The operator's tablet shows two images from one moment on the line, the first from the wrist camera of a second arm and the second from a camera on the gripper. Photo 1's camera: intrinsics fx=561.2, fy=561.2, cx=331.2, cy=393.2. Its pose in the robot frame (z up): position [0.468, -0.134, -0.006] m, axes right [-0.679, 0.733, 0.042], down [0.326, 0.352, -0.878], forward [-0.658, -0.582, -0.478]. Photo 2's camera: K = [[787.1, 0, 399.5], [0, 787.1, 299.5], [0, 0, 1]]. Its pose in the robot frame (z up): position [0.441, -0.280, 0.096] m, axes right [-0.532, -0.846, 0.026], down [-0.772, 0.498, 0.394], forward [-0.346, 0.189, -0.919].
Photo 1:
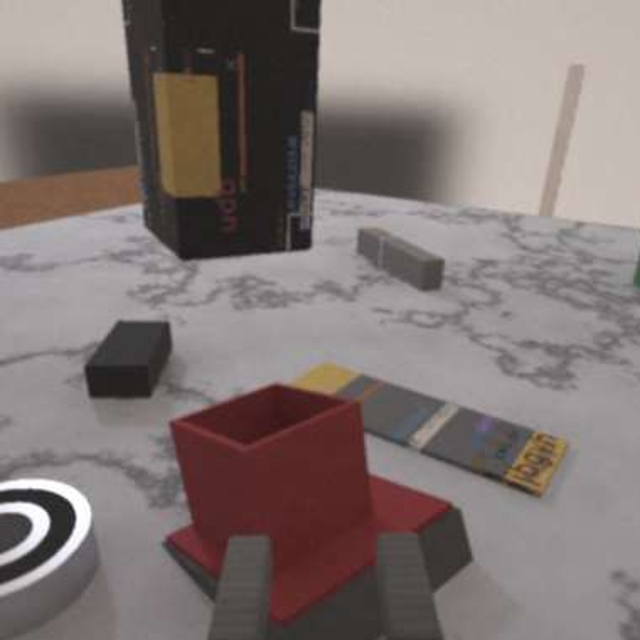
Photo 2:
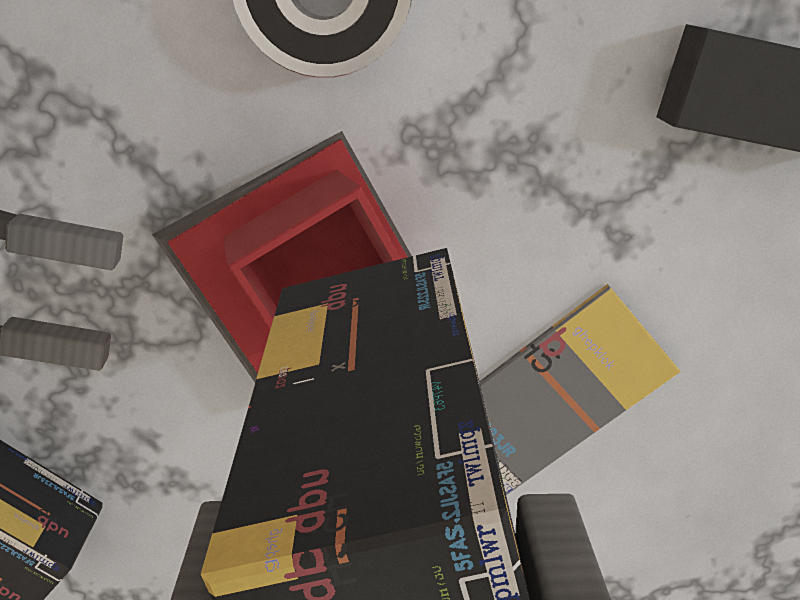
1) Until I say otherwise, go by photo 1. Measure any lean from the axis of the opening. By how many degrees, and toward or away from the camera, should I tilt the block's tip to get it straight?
12.1 degrees, toward the camera.

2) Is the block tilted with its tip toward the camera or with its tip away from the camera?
It's tilted 12.1° with its tip away from the camera.

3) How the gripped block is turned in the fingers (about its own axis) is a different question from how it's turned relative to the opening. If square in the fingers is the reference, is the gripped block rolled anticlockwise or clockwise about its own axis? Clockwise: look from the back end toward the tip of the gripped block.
Anticlockwise

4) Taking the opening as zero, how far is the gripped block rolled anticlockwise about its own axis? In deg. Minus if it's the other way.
-13.6

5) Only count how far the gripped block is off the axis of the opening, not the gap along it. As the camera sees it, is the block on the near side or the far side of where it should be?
the far side

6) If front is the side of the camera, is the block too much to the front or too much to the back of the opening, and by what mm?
Too much to the back, 3 mm.

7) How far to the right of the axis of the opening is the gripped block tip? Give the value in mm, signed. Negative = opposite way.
-2

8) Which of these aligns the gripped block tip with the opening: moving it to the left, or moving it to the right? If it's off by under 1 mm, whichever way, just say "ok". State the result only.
Right
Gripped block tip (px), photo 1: [225, 240]
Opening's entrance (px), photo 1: [262, 410]
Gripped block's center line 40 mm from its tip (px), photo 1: [218, 47]
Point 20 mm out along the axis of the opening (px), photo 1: [249, 336]
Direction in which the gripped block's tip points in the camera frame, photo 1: [-0.06, 0.88, 0.48]
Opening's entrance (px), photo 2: [333, 288]
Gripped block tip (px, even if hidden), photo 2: [385, 339]
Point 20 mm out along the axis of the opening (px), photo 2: [348, 312]
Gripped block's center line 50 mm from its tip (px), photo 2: [388, 509]
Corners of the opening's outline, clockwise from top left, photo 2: [239, 268], [357, 198], [420, 307], [310, 375]
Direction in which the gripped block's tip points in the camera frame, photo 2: [-0.02, -0.41, 0.91]
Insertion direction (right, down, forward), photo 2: [-0.24, -0.27, 0.93]
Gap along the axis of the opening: 44 mm
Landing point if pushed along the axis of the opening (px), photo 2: [345, 281]
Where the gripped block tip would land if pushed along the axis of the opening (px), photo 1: [255, 408]
